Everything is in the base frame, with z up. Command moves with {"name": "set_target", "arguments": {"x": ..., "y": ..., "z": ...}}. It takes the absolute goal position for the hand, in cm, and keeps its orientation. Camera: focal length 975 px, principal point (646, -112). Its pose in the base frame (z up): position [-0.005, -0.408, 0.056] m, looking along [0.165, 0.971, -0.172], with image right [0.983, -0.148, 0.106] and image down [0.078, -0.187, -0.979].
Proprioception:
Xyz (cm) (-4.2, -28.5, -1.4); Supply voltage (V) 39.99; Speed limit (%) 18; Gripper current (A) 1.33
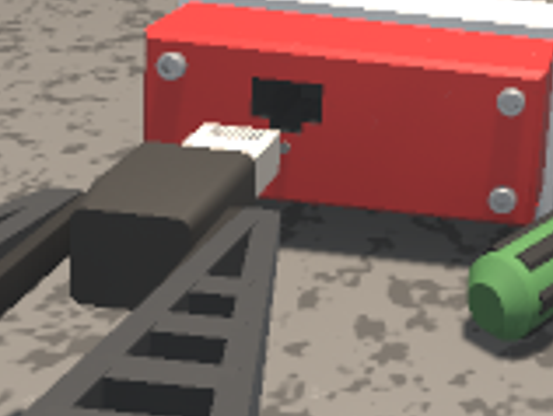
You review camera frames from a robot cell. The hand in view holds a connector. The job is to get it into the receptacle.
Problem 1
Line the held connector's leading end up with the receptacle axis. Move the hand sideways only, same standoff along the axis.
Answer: {"name": "set_target", "arguments": {"x": -4.2, "y": -28.5, "z": -1.4}}
